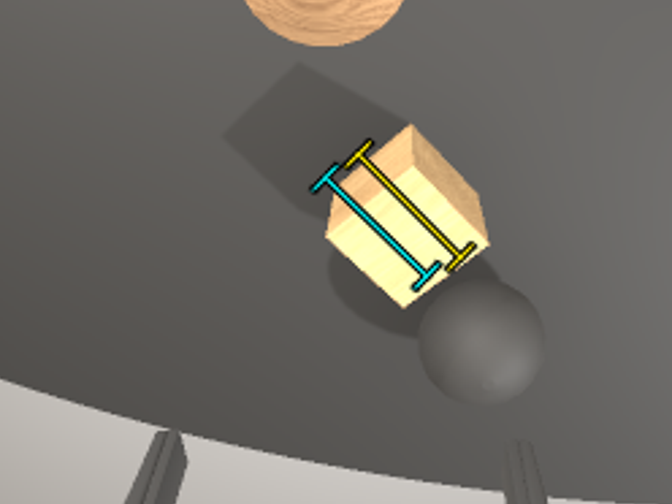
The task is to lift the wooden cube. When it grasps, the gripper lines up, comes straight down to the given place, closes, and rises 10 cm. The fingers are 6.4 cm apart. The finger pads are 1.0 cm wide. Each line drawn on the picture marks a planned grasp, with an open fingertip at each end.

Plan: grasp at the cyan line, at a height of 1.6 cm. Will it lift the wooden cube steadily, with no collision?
Yes.
